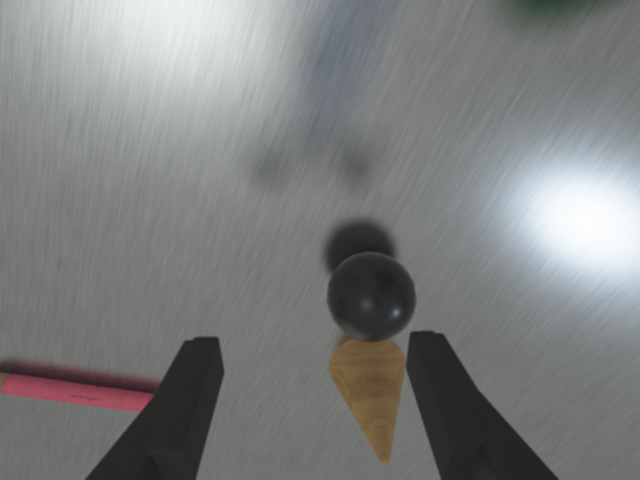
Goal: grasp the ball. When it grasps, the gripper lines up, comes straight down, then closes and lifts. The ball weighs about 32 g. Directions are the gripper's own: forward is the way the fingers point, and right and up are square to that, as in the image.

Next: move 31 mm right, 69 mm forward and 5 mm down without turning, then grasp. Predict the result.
It slips out as the fingers close.
